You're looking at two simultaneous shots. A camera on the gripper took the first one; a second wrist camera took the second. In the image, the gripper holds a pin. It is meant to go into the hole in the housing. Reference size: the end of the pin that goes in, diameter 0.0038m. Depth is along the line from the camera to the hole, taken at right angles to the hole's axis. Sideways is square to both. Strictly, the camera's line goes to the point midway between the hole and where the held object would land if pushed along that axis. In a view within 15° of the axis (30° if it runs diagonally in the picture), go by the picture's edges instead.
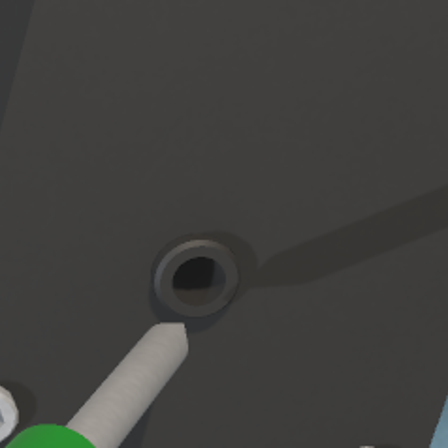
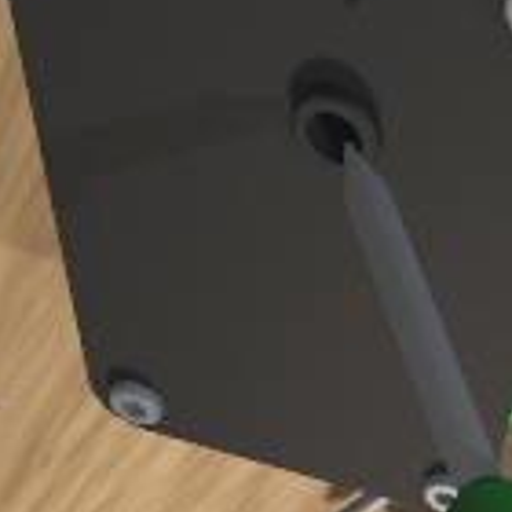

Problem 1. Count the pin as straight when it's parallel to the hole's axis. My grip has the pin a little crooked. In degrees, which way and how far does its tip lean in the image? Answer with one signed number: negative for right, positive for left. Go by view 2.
30°
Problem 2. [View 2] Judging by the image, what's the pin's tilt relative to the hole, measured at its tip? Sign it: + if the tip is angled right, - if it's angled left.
-30°
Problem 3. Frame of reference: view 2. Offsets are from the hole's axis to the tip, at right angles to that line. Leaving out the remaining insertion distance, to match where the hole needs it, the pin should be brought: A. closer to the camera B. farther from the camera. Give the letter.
B
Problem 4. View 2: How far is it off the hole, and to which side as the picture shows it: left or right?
1.2 mm to the right
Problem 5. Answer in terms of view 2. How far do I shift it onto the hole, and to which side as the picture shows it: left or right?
1.2 mm to the left
